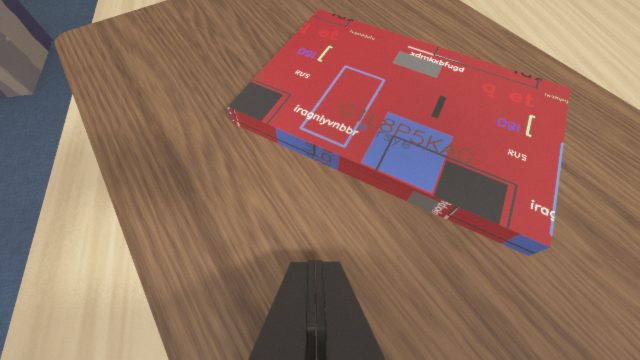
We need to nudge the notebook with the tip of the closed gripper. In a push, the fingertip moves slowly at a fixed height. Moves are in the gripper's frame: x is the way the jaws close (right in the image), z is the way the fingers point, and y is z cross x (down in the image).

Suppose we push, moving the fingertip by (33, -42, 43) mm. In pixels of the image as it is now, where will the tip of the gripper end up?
(383, 140)

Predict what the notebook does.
It slides along with almost no turn.

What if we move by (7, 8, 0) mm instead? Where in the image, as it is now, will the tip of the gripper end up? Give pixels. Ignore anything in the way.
(333, 294)
